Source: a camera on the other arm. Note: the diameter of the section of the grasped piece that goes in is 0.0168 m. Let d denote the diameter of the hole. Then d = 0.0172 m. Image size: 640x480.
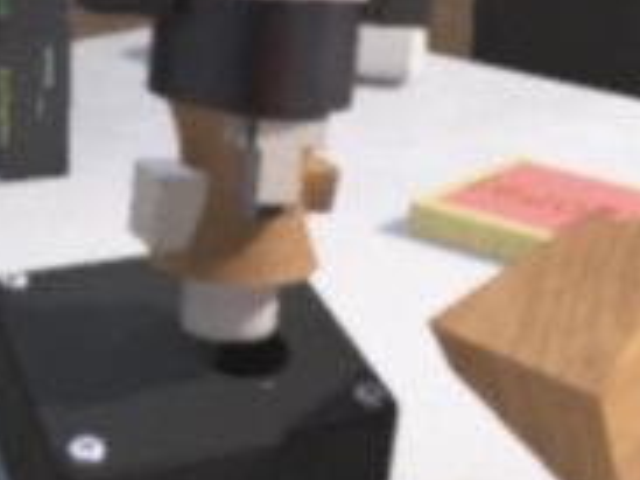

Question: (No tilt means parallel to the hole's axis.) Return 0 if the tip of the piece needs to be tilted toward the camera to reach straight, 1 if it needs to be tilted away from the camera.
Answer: 1
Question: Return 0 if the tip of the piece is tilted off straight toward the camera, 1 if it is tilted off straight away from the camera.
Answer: 0
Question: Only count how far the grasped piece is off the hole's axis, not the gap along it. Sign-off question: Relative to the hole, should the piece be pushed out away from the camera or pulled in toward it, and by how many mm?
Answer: Out away from the camera, 2.0 mm
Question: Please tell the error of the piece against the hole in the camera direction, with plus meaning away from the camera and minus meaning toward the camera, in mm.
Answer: -2.0 mm
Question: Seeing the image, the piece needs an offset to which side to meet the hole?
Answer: The right
